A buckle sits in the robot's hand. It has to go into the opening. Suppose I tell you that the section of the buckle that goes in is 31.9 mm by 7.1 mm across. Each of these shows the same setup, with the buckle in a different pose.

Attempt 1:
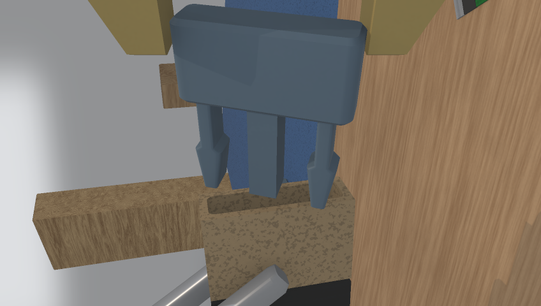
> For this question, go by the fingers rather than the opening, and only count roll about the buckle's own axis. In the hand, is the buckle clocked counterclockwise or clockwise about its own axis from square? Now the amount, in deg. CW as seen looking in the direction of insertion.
Clockwise, 16°

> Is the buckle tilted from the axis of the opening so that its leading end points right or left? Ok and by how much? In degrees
Left, 2°

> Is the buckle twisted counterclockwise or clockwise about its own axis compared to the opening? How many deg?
Clockwise, 27°

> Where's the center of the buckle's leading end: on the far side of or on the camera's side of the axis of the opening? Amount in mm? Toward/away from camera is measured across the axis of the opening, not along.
Camera's side, 2.8 mm
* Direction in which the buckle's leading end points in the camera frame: [0.00, 0.79, 0.61]

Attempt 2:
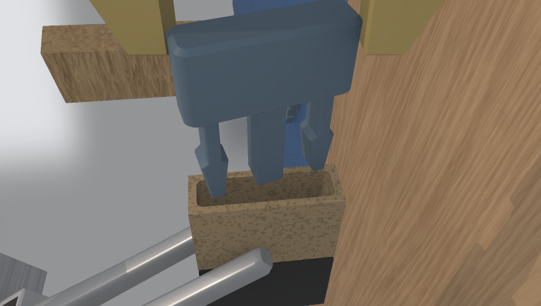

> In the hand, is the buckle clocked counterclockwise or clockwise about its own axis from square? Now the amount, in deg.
Counterclockwise, 21°

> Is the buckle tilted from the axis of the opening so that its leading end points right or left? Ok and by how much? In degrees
0°

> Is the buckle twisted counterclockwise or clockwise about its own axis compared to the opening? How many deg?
Counterclockwise, 13°

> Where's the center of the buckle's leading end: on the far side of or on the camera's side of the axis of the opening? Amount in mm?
Far side, 3.6 mm
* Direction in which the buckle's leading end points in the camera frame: [-0.02, 0.70, 0.71]

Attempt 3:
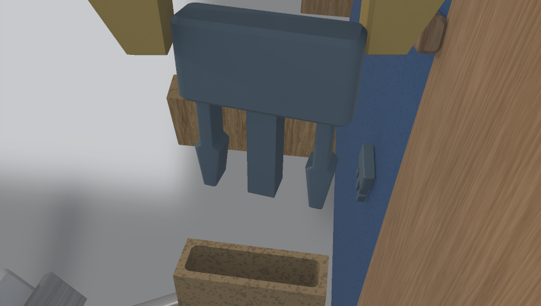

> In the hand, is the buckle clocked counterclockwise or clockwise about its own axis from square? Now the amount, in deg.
Clockwise, 17°

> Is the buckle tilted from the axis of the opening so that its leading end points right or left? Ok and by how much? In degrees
Left, 1°

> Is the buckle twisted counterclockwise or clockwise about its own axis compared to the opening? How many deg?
Clockwise, 8°

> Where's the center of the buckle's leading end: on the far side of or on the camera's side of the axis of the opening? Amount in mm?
Far side, 8.0 mm
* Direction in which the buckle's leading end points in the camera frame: [-0.02, 0.79, 0.61]

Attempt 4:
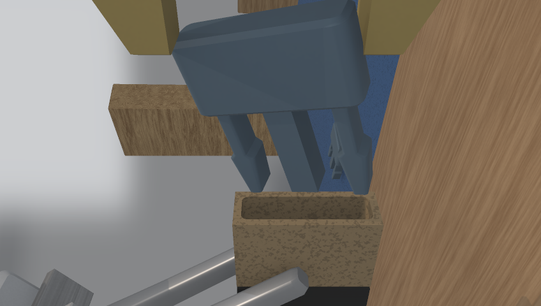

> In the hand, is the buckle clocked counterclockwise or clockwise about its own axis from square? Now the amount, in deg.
Clockwise, 20°

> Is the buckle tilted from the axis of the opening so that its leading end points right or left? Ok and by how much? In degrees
Right, 17°

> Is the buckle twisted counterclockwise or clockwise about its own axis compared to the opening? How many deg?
Clockwise, 20°

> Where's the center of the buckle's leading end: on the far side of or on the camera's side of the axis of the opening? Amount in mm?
Camera's side, 3.3 mm
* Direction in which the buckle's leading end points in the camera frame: [0.30, 0.76, 0.58]

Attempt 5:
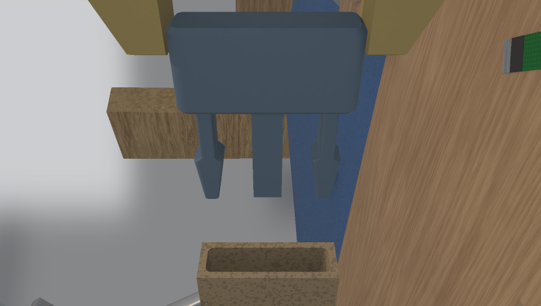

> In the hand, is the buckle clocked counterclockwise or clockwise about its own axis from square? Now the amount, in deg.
0°

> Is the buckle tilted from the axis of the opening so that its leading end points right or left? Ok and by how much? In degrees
0°

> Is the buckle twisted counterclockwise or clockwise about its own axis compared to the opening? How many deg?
0°

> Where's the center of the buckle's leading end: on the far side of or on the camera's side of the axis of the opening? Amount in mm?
0.0 mm
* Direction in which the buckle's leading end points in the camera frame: [0.00, 0.80, 0.60]

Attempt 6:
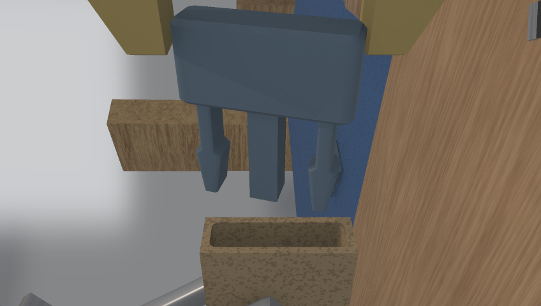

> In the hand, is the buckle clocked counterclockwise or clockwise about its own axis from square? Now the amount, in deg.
Clockwise, 16°

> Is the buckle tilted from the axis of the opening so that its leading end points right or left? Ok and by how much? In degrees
0°

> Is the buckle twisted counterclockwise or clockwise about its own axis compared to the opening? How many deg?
Clockwise, 16°

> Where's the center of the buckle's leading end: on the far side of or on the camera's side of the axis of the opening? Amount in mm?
Far side, 2.3 mm
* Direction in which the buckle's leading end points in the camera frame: [0.00, 0.82, 0.58]

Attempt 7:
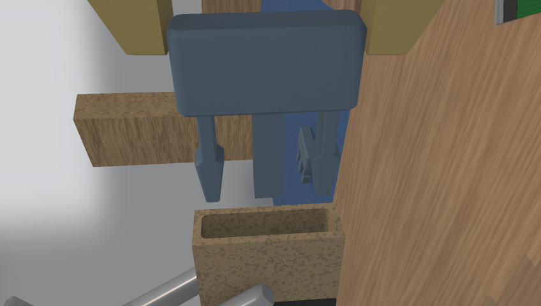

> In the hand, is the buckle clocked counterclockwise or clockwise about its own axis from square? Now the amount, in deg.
Counterclockwise, 4°

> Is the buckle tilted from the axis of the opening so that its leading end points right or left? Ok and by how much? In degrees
0°

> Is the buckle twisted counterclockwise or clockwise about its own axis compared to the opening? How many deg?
0°

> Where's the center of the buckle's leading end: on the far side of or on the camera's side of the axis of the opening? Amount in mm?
Camera's side, 0.1 mm
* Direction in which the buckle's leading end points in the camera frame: [0.00, 0.80, 0.60]

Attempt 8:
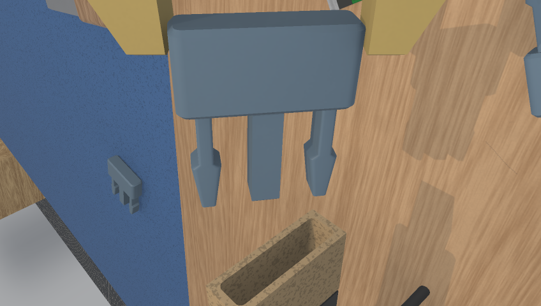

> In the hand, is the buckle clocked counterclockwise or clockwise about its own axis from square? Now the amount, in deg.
Counterclockwise, 10°

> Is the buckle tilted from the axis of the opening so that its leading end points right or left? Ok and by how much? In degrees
Left, 2°

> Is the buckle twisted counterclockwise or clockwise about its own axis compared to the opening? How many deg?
Clockwise, 33°

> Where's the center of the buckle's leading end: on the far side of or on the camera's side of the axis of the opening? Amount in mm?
Far side, 4.7 mm
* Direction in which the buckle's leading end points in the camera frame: [-0.03, 0.82, 0.58]
